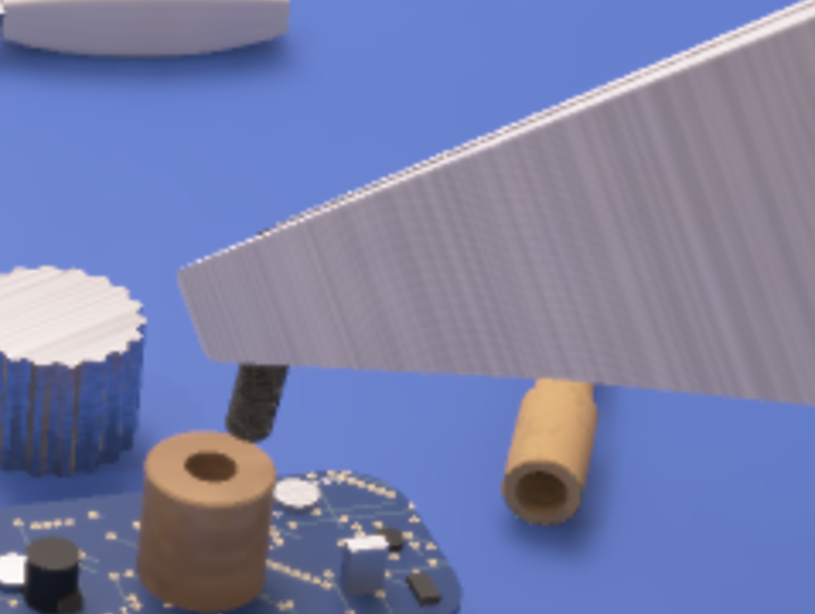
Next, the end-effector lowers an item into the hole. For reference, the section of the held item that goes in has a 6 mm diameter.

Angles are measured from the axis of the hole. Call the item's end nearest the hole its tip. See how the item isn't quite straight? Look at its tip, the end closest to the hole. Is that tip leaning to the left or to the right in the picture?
Left
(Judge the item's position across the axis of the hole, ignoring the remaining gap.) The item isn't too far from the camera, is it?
No, it isn't.
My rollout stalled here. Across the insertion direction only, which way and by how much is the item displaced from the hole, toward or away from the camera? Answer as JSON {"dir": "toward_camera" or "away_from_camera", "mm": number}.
{"dir": "toward_camera", "mm": 2}
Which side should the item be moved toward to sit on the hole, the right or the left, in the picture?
left
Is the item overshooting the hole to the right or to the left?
right
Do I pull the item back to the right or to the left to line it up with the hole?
left
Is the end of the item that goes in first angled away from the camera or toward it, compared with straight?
away
